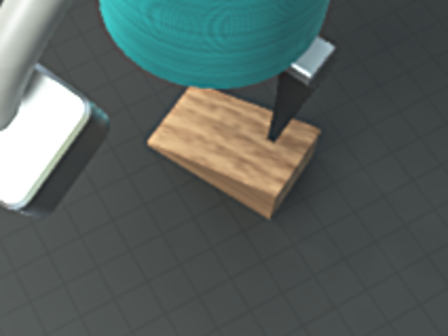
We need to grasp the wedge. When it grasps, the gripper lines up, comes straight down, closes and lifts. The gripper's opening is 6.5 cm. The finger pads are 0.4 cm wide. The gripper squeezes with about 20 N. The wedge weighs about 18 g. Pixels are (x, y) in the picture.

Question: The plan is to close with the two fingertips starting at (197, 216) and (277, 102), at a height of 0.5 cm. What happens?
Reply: It's held firmly, and lifts cleanly.
